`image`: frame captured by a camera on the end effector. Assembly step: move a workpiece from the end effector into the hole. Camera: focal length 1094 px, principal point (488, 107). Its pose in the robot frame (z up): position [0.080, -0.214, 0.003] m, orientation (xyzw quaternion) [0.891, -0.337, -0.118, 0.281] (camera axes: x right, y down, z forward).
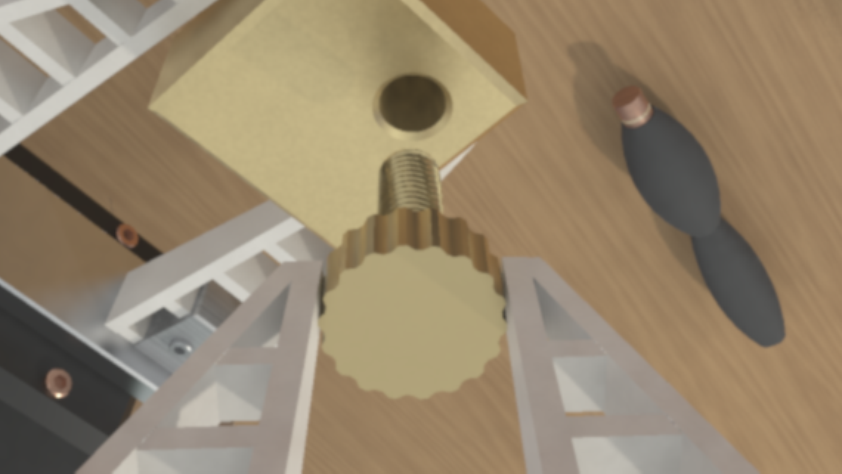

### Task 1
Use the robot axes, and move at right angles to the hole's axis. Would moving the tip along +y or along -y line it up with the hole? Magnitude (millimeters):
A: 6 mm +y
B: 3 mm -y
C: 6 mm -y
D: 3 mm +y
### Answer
D

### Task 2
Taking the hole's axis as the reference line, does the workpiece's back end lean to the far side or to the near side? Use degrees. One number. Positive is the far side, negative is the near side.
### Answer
-6

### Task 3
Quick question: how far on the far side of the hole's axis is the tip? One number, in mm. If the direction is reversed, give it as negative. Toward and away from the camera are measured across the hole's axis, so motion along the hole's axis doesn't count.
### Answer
4

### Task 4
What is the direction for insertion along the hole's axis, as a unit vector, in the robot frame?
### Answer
[-0.11, 0.01, -0.99]

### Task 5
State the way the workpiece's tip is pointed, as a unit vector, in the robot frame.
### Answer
[-0.19, -0.06, -0.98]

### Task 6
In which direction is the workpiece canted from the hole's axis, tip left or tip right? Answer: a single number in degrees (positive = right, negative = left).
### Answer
0

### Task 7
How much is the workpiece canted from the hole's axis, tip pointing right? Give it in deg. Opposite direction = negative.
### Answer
0
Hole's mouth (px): (412, 107)
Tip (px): (409, 174)
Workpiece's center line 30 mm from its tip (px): (413, 318)
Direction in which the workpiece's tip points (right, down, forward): [-0.08, -0.43, 0.90]
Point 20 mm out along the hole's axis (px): (414, 198)
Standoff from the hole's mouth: 10 mm
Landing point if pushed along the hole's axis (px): (408, 133)
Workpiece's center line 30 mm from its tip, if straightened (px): (411, 343)
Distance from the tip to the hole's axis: 4 mm
